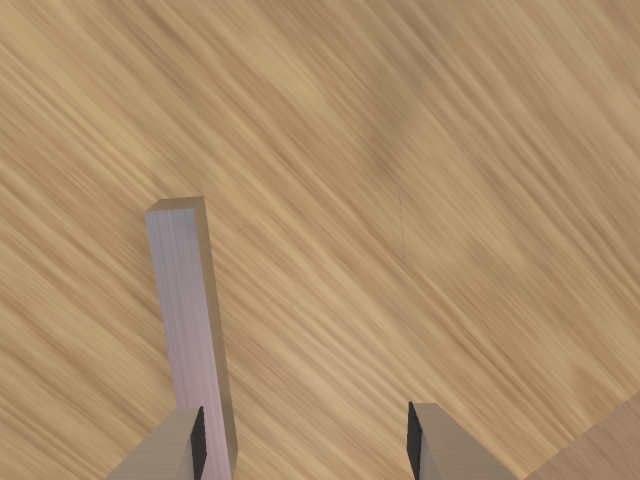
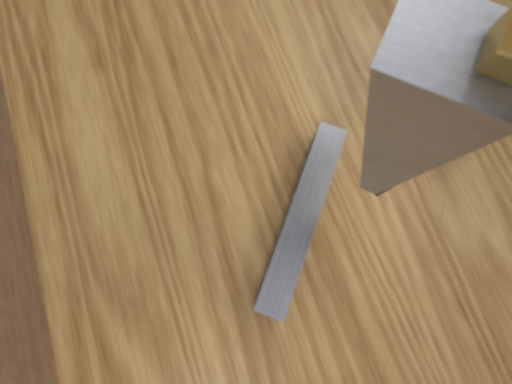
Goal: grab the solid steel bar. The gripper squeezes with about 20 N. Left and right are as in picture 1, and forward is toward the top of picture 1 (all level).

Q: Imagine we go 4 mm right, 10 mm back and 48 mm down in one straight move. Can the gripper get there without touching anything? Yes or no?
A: Yes
